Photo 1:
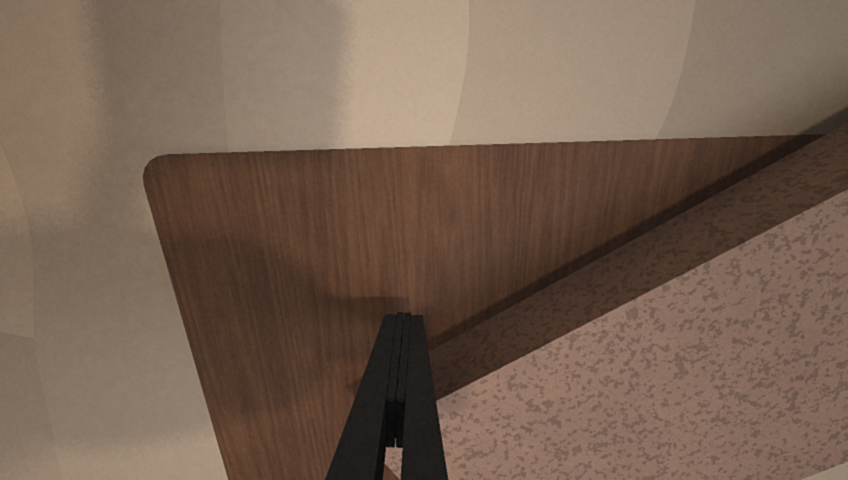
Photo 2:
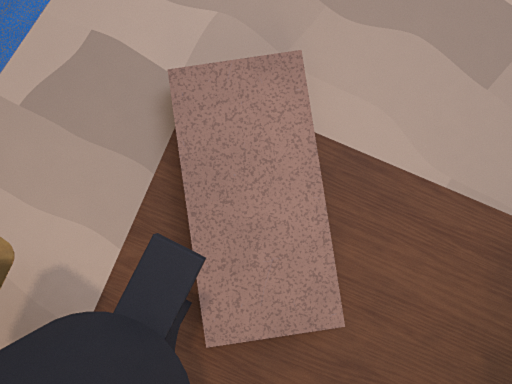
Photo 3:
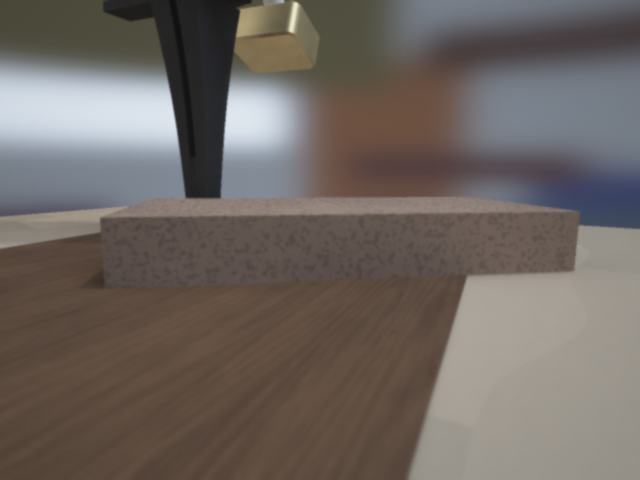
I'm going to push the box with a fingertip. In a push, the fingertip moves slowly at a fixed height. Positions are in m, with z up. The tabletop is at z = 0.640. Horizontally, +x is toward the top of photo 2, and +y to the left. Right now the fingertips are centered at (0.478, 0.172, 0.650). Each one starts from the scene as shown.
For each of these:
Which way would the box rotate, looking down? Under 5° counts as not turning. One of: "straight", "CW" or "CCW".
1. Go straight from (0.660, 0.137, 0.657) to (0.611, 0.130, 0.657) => straight
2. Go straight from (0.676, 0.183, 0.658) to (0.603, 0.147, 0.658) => straight
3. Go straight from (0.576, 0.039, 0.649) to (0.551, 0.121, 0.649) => straight
